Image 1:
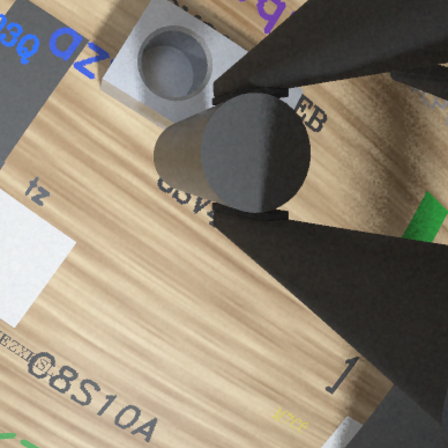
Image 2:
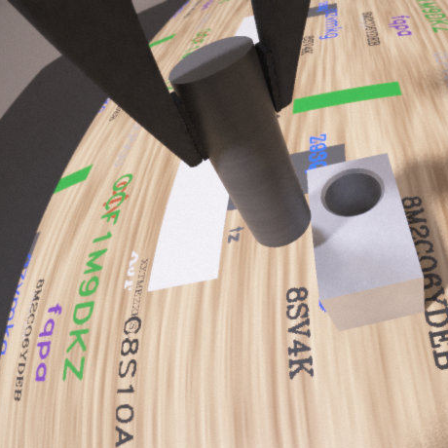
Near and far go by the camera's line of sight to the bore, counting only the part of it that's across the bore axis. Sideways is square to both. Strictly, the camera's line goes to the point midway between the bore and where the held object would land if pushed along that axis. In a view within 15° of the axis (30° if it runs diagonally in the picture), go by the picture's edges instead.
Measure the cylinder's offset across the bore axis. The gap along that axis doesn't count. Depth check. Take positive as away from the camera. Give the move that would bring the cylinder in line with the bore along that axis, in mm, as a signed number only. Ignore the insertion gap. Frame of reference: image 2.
+17.1

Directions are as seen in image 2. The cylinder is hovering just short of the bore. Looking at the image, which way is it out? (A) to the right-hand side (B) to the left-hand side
B

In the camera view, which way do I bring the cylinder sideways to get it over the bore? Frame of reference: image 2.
To the right

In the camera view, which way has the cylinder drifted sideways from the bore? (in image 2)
To the left
